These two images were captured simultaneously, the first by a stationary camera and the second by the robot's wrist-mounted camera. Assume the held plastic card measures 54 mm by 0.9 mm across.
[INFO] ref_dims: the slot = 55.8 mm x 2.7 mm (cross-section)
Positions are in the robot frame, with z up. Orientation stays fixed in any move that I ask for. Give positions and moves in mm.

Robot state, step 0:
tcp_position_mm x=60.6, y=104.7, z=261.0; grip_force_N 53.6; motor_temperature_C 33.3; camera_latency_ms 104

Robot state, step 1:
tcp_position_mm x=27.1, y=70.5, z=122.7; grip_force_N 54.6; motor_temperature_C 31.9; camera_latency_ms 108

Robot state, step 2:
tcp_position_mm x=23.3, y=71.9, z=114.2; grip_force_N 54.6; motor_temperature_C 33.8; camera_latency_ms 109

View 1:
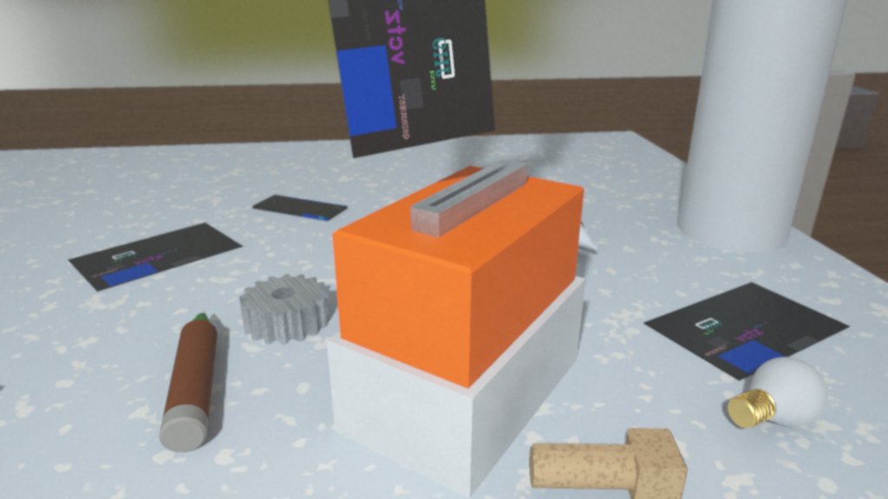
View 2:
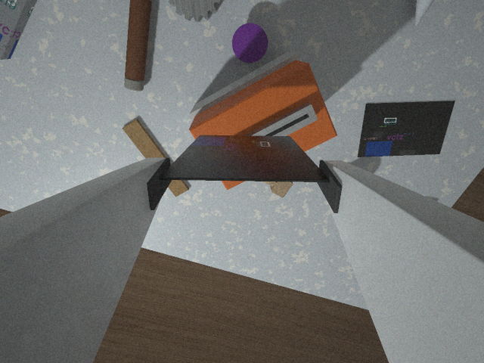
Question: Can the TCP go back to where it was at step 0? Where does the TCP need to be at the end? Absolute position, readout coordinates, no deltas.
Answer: x=60.6, y=104.7, z=261.0
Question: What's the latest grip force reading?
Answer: 54.6 N
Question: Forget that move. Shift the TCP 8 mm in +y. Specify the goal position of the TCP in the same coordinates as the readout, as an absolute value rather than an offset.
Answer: x=23.3, y=79.9, z=114.2
